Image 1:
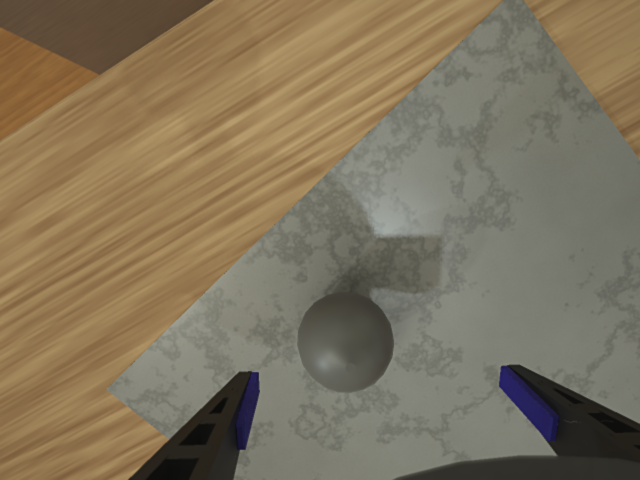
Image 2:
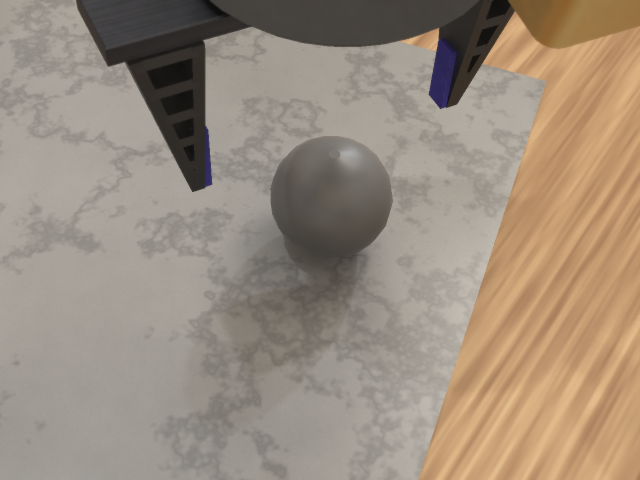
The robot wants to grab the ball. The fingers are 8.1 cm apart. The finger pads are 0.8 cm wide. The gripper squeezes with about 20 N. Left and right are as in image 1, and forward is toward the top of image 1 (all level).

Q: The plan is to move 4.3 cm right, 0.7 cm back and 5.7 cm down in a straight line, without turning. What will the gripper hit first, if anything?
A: The ball
